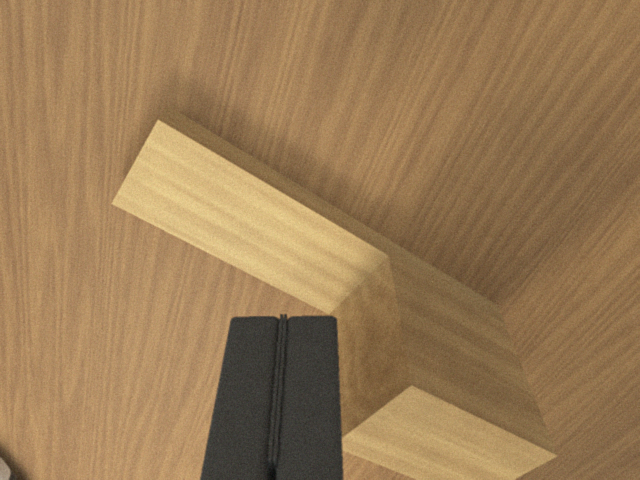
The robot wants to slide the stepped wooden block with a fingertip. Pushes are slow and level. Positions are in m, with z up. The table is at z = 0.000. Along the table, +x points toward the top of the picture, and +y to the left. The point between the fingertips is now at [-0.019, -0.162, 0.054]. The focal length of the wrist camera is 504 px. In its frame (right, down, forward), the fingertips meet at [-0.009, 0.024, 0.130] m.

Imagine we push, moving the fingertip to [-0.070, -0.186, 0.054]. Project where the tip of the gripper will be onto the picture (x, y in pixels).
[367, 442]

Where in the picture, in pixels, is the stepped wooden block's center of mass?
[395, 337]

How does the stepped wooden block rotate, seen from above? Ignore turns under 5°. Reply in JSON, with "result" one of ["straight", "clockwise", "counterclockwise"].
{"result": "counterclockwise"}
